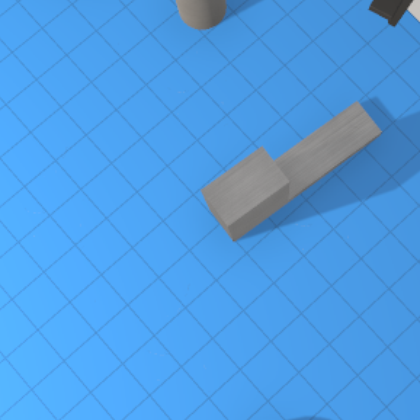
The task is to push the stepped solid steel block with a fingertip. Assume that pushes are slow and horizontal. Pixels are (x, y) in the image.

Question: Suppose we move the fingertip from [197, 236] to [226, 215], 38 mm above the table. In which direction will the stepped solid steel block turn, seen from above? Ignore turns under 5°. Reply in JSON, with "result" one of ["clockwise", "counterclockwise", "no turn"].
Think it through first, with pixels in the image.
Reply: In the image, it goes mostly right.
The center of mass is at [262, 187].
The push's line passes through the center of mass.
Pushing right, through the center of mass, slides it with almost no turn.
Answer: {"result": "no turn"}
